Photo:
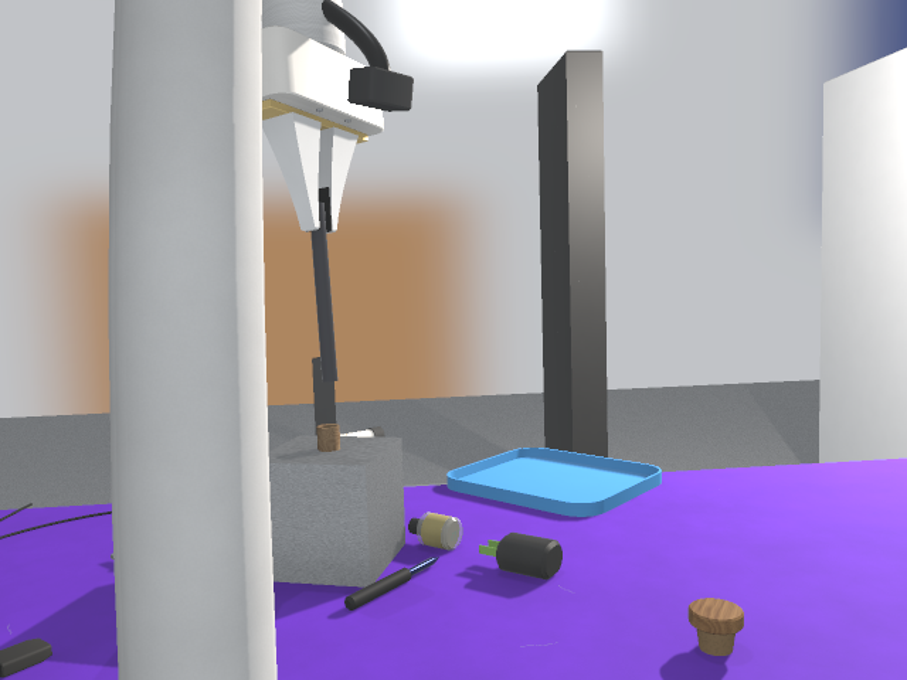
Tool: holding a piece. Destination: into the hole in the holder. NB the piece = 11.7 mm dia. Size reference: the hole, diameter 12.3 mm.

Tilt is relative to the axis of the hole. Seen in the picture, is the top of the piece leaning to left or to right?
left
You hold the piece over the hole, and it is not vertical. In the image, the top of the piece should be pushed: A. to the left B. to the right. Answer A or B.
B
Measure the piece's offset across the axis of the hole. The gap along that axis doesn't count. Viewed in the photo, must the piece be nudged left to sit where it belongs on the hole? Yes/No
Yes
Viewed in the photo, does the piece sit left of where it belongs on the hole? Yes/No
No
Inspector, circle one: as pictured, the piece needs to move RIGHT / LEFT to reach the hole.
Left
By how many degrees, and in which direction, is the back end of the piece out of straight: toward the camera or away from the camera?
6.8°, away from the camera
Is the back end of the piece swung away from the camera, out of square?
Yes
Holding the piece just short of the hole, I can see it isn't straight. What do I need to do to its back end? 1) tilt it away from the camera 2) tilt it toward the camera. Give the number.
2
